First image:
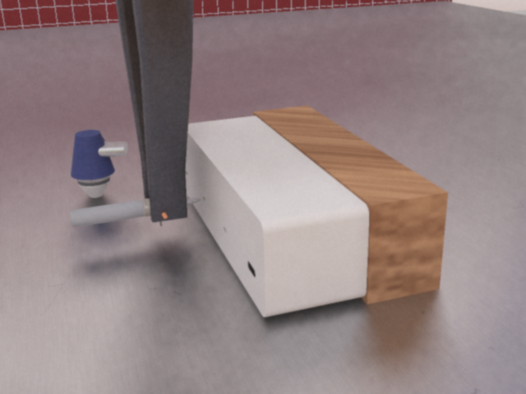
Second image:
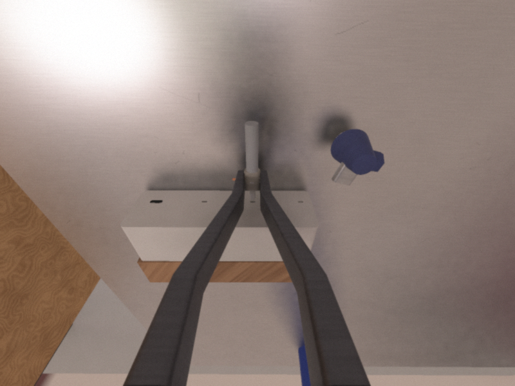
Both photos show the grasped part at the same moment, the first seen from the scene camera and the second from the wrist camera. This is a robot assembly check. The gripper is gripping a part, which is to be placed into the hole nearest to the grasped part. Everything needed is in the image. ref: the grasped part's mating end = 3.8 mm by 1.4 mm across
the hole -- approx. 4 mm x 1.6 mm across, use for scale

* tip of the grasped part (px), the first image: (200, 199)
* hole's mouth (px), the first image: (204, 198)
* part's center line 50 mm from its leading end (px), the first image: (85, 216)
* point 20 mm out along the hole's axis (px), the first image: (159, 205)
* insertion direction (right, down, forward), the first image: [0.95, -0.15, 0.29]
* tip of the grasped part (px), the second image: (252, 200)
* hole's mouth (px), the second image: (252, 201)
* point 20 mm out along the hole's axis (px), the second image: (252, 179)
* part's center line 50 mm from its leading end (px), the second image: (251, 133)
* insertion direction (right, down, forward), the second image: [0.00, 0.79, 0.61]
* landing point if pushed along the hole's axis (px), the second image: (252, 201)
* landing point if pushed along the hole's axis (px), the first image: (204, 198)

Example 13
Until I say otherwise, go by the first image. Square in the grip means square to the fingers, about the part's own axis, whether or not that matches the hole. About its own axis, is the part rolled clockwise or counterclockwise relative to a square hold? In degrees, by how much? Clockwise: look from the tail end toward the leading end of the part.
Unclear from this view: probably between 12 degrees clockwise and 34 degrees counterclockwise. A closer look or another angle would help.

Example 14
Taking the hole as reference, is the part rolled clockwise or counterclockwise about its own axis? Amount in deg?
Unclear from this view: probably between 10 degrees clockwise and 36 degrees counterclockwise. A closer look or another angle would help.

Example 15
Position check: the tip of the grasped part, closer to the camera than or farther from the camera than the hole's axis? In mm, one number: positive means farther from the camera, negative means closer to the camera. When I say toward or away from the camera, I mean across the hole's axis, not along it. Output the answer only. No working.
0.0
